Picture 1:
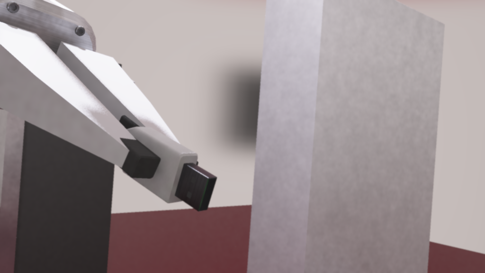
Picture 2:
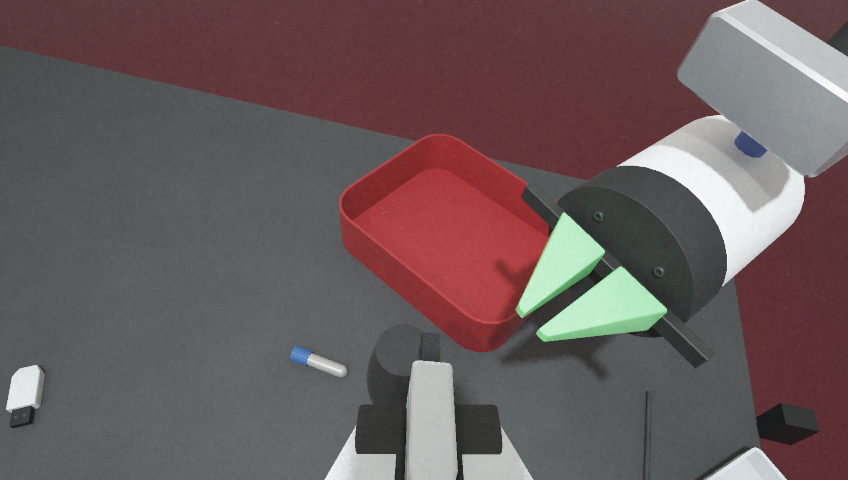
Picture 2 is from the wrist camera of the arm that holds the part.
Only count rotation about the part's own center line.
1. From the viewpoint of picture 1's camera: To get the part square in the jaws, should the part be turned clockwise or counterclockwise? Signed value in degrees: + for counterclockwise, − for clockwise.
-7
